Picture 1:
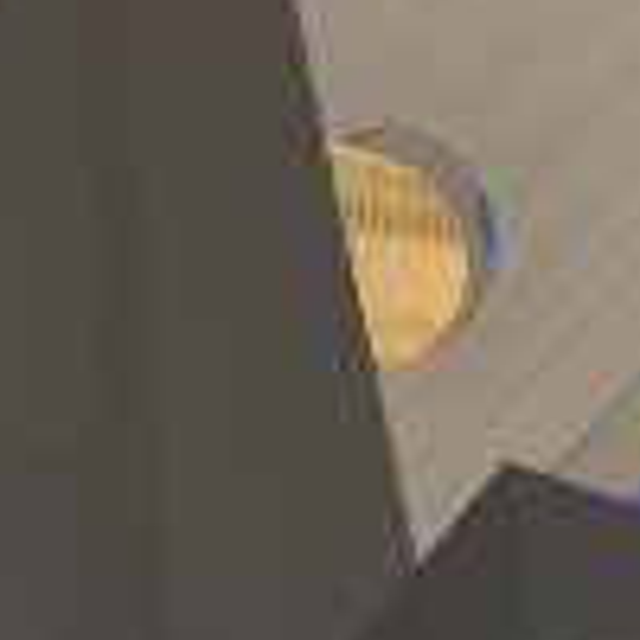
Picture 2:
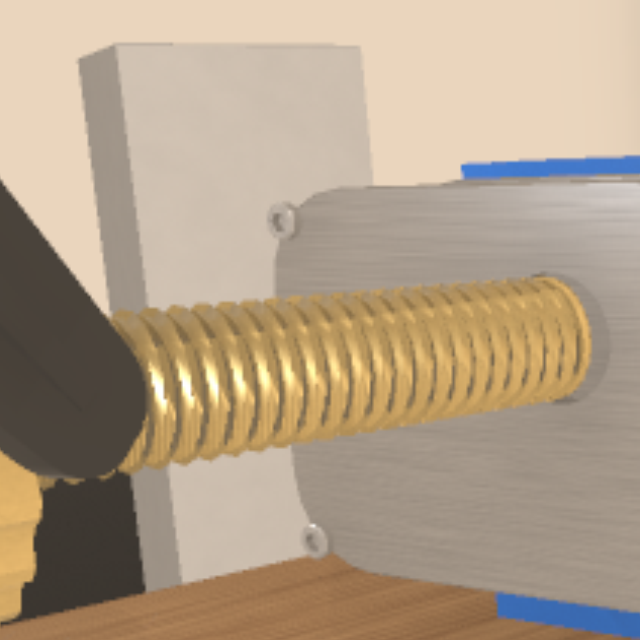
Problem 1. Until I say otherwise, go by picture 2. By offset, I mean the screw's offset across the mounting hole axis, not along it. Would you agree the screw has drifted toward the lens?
Yes
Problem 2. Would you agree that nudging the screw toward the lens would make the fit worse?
Yes
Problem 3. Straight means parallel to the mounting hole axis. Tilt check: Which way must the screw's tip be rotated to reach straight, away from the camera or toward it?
The tip must be rotated 14° away from the camera.
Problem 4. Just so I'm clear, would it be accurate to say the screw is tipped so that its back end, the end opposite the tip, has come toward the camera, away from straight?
No
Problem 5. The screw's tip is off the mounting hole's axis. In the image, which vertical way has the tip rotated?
Down
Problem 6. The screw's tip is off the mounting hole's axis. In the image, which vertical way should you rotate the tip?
Up
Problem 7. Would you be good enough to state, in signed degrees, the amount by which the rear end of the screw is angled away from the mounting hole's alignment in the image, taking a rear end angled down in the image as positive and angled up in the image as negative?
-6°
